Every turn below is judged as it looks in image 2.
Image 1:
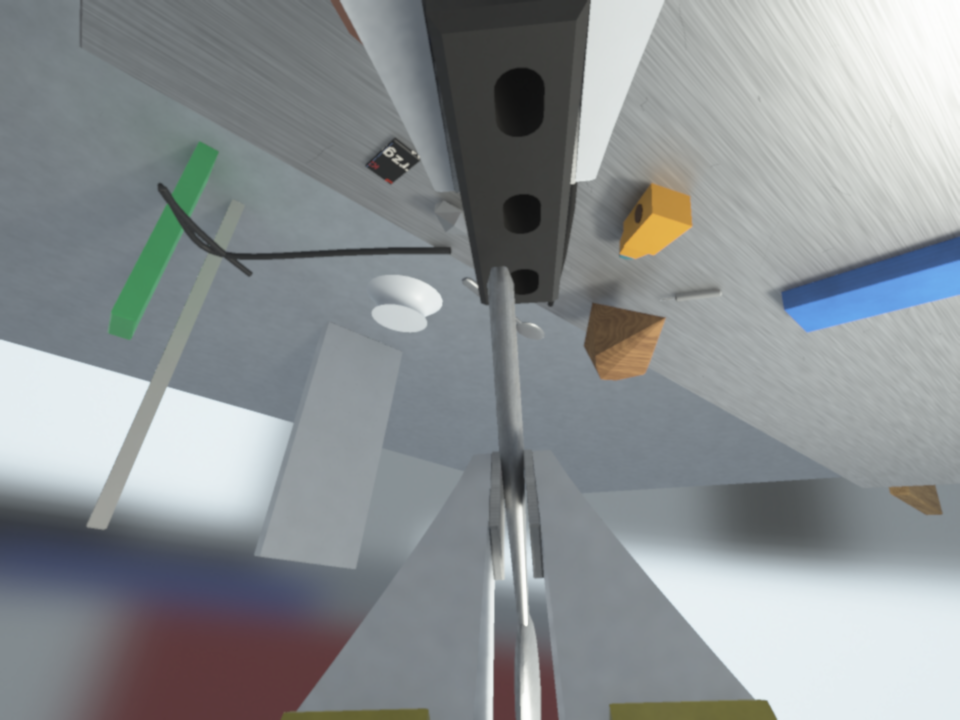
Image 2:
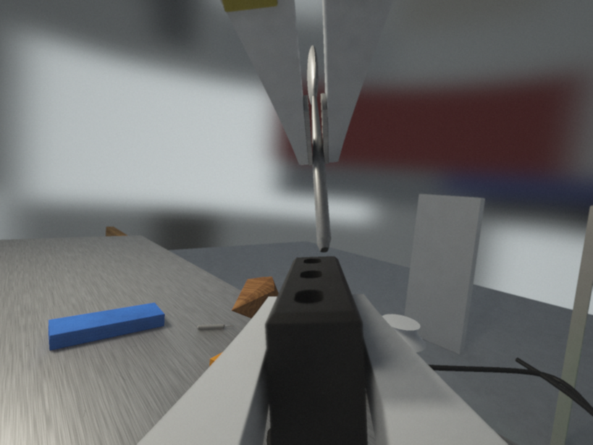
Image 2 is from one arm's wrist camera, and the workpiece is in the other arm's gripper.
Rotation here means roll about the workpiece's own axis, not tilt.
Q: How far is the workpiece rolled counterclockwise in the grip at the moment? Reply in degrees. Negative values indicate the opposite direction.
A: -8

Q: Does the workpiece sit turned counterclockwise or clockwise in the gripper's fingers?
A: clockwise
